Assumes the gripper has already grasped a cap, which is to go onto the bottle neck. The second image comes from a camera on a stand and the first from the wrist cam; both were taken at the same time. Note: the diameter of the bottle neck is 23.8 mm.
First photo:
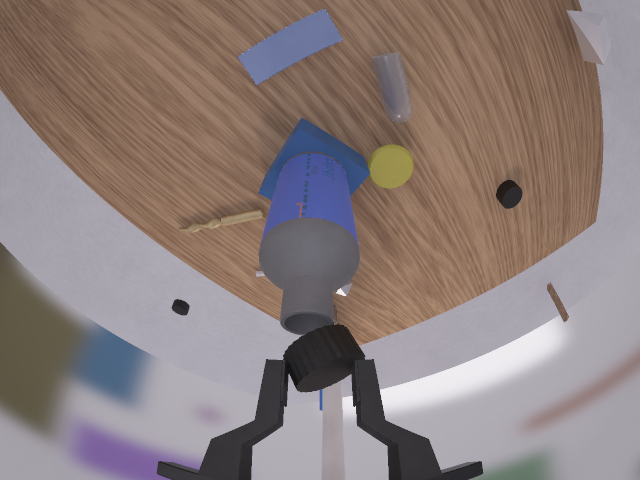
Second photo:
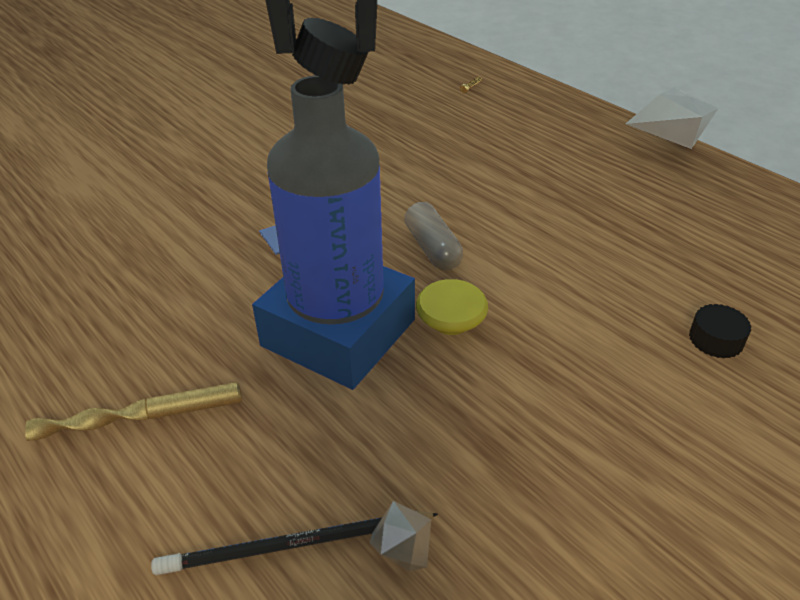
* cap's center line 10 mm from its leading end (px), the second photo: (333, 44)
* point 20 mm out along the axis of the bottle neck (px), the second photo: (312, 42)

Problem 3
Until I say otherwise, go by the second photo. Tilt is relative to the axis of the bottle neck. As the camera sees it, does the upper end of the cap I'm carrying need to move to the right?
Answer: No
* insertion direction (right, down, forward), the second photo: [0.01, 0.75, 0.67]

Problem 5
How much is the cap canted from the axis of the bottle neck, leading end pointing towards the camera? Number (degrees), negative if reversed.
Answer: +1

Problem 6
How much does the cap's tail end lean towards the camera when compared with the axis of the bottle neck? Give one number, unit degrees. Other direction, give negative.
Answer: -1
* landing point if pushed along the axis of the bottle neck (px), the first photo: (316, 326)
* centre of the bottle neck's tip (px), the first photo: (306, 324)
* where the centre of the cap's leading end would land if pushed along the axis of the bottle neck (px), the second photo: (326, 87)
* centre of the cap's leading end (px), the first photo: (316, 346)
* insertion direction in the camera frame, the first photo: [0.00, -0.67, 0.74]
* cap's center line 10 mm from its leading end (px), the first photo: (327, 366)

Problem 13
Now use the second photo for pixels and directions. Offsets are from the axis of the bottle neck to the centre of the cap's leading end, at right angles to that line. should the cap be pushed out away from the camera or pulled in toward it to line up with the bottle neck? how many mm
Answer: pushed out away from the camera, 1.5 mm

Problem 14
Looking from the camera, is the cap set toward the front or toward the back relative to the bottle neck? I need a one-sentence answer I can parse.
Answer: It is set toward the front.
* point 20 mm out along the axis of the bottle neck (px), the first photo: (305, 367)
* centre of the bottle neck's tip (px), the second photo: (316, 86)
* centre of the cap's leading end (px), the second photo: (324, 65)

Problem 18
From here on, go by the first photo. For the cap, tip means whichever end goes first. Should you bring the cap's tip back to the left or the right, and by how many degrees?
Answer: The right, 25°
